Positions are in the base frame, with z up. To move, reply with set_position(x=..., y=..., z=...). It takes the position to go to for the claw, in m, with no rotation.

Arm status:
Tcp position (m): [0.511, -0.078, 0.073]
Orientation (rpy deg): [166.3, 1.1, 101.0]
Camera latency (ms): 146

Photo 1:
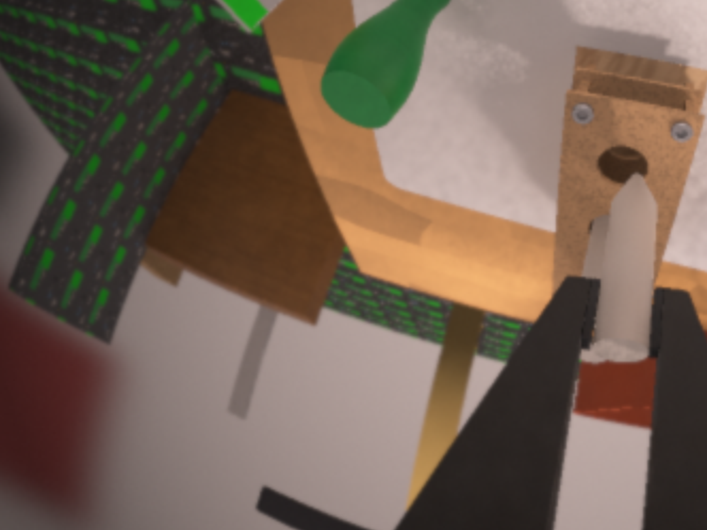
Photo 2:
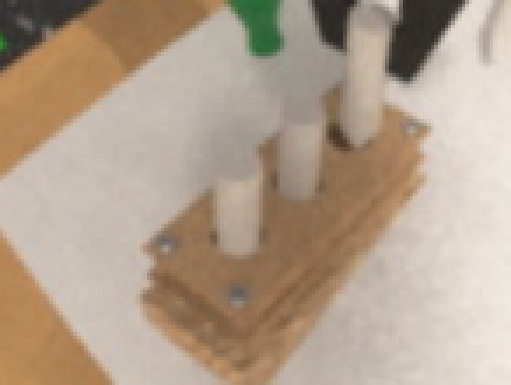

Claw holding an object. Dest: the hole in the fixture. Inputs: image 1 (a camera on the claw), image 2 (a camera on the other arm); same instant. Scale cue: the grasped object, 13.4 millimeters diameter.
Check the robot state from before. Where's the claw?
[0.511, -0.078, 0.073]
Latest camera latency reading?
146 ms
